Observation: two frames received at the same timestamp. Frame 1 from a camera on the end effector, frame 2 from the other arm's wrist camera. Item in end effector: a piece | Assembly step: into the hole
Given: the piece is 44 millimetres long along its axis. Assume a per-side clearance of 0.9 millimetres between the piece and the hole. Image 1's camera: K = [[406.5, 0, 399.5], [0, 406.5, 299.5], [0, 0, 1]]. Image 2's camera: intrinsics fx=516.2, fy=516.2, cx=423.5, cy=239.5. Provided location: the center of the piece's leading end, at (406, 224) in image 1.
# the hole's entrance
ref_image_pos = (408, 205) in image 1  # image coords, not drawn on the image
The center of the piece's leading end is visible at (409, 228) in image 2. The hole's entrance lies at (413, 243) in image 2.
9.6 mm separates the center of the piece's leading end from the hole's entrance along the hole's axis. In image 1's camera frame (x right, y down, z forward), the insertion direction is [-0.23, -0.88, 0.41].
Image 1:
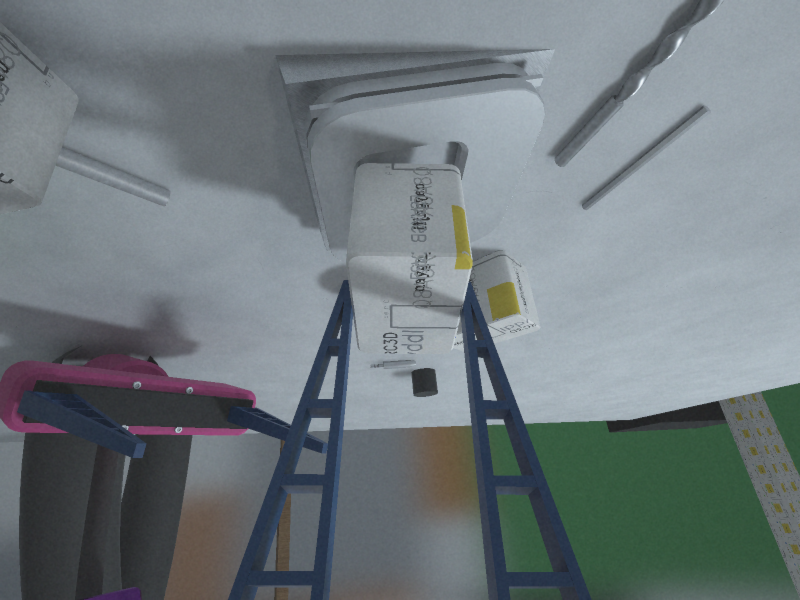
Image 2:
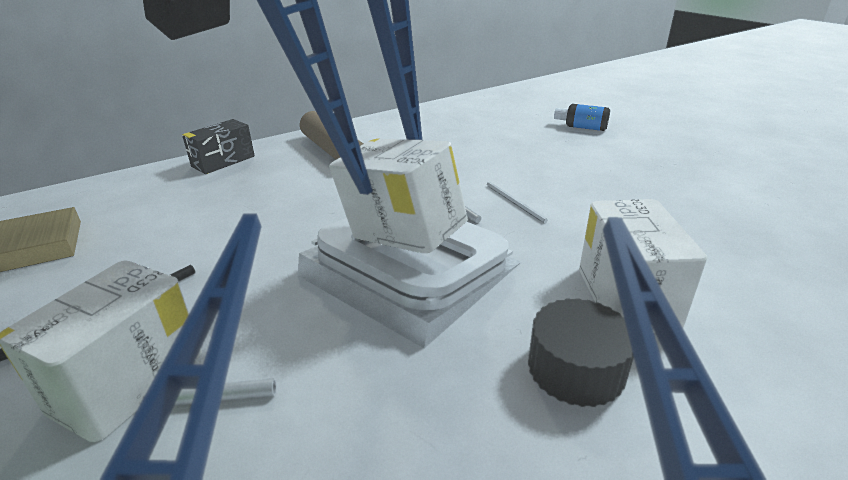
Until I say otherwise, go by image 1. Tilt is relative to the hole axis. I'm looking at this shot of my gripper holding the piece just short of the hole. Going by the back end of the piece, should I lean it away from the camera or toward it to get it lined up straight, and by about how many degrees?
Away from the camera, 15°
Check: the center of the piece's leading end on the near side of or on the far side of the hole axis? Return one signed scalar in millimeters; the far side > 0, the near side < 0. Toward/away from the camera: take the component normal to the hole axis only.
-1.6
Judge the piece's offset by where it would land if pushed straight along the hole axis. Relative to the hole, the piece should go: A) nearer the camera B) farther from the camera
B
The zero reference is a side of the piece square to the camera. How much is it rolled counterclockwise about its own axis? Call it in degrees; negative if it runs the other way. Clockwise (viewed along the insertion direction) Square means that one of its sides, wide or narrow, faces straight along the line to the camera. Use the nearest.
-2
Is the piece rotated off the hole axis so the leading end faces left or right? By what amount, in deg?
11 degrees right
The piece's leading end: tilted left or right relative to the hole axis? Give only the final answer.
Right
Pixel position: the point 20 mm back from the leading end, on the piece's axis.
(406, 260)
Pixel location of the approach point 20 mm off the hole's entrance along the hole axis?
(420, 245)
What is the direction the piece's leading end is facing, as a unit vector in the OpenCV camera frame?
[0.00, -0.80, 0.60]
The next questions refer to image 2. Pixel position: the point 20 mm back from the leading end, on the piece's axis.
(400, 196)
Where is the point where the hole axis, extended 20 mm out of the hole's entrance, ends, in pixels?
(415, 210)
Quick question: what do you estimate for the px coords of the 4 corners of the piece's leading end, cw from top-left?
(352, 237), (393, 207), (469, 219), (428, 254)
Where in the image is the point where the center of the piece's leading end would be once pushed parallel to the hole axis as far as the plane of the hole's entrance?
(408, 244)
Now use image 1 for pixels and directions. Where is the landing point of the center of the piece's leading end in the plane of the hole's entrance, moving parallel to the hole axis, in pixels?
(400, 205)
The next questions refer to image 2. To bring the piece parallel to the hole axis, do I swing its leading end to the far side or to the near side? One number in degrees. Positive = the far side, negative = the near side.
-4
